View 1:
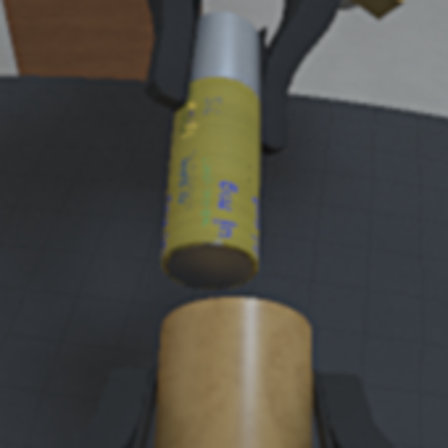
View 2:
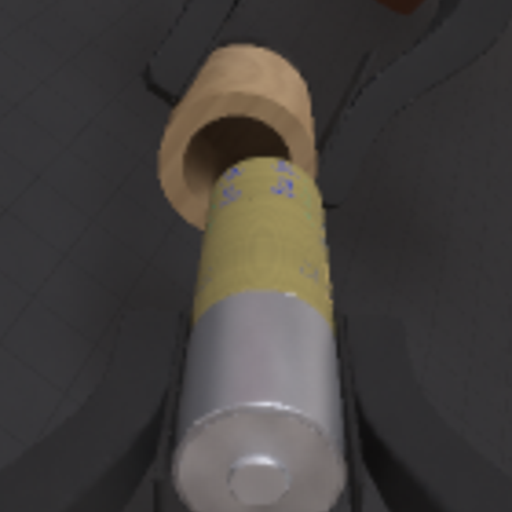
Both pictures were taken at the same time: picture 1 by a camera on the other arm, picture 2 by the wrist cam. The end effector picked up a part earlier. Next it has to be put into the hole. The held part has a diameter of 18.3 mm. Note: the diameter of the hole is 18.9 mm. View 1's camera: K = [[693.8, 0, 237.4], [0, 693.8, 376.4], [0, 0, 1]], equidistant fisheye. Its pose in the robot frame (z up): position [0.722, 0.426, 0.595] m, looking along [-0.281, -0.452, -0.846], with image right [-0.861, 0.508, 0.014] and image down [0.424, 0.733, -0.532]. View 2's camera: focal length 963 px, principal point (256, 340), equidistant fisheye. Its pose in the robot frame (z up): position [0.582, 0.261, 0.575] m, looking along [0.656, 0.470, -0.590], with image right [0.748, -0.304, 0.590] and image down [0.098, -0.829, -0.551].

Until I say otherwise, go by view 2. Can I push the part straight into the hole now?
No. Shift the part 0.51 cm to the left and 0.18 cm toward the viewer. Then push it straight in.
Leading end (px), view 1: (209, 268)
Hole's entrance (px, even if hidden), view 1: (236, 332)
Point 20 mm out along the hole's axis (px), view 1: (238, 239)
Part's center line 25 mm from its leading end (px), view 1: (214, 164)
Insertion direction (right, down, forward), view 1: [-0.02, 0.93, -0.36]
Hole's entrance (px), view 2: (237, 167)
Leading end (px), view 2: (265, 209)
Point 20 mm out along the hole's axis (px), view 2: (232, 216)
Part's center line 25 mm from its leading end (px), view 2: (263, 285)
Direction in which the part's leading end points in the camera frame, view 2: [0.02, -0.54, 0.84]
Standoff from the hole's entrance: 1.26 cm
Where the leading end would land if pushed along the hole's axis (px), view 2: (266, 178)
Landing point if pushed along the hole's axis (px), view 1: (207, 328)
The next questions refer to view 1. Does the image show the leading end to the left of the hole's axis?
Yes
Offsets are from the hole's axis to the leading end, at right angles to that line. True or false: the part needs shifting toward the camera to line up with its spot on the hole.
False
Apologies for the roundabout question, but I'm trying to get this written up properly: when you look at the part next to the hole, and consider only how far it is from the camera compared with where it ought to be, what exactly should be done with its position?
Move it farther from the camera
